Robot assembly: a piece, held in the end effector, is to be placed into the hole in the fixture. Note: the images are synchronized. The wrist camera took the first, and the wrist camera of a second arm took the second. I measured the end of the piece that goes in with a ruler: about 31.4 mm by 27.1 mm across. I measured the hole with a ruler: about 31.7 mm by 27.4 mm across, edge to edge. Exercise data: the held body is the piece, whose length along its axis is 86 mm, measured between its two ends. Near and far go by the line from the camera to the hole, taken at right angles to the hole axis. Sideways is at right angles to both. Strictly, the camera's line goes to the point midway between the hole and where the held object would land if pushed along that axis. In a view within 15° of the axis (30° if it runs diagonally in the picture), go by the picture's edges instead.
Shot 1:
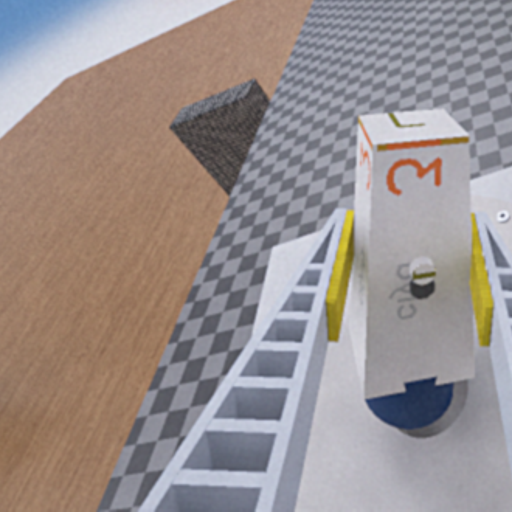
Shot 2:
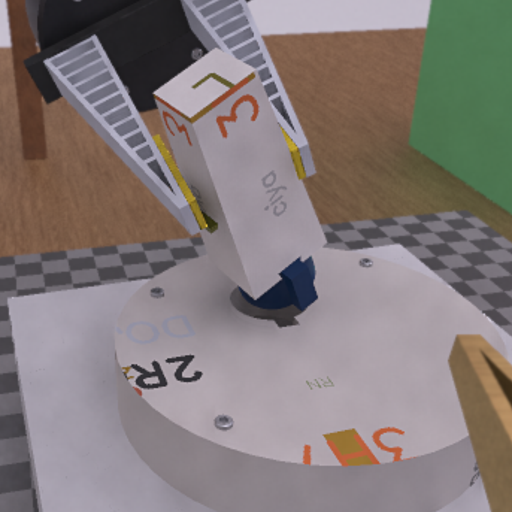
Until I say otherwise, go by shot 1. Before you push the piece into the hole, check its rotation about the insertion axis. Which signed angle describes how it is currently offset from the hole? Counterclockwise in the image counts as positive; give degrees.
+15°

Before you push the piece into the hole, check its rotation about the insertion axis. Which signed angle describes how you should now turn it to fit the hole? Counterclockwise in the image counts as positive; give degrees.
-15°

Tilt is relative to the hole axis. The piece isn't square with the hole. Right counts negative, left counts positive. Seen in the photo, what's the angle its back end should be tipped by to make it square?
27°

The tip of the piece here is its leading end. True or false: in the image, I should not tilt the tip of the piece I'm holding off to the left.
True

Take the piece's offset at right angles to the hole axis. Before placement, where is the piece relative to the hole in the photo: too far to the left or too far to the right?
It's too far to the left.
